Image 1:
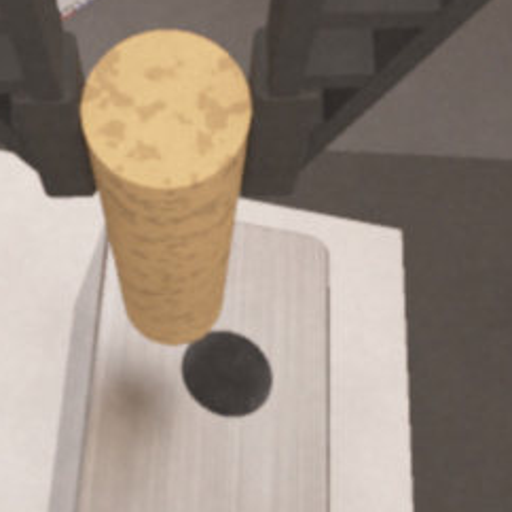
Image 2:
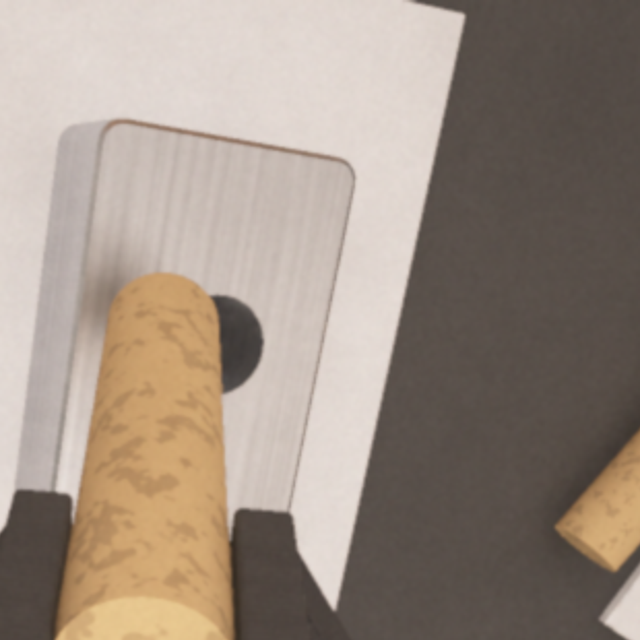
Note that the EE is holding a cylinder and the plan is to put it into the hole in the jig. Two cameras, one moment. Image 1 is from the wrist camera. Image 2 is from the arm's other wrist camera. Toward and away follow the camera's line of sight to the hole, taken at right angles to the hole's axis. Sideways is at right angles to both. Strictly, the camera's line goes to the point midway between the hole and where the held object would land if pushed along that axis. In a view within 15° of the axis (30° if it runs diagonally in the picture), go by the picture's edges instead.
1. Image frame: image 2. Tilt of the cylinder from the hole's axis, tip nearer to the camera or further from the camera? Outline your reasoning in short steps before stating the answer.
Tip at x=162, y=325
50 mm back along its center line: x=154, y=460
If it were straight, that would be at x=252, y=377
The difference has a component of 36.5 px nearer to the camera
At about 6.6 px/mm, that's 36.5 / 6.6 = 5.5 mm
Its back end leans asin(5.5 / 50) = 6° that way, so its tip points further from the camera
Answer: Further
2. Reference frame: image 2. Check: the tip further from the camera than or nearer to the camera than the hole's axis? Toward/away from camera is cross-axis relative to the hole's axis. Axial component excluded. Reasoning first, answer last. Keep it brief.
Image 2: tip at x=162, y=325, hole at x=216, y=345
Image 1: tip at x=173, y=296, hole at x=227, y=372
Let g be the gap along the axis, d the offset away from image 2's camera, and s the offset downward in image 2
s ≈ 1.6 mm
In image 2 it looks -10.2 mm out along the axis: 0.34 g + 0.94 d - 0.01 s = -10.2
In image 1 it looks 6.4 mm out along the axis: 0.5 g + 0.12 d - 0.86 s = 6.4
Solving: g = 19.9 mm, d = -18.0 mm
Answer: Nearer
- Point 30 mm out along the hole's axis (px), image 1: x=271, y=309
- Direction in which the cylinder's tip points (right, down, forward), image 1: [0.06, 0.26, 0.96]
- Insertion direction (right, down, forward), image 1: [-0.20, 0.49, 0.85]
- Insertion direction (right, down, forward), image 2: [-0.23, -0.31, 0.92]
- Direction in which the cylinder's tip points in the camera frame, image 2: [0.04, -0.54, 0.84]
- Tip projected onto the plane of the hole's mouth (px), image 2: x=137, y=311
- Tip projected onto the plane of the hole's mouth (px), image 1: x=151, y=339
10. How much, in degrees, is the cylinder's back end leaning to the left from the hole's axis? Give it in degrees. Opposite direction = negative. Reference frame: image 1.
5
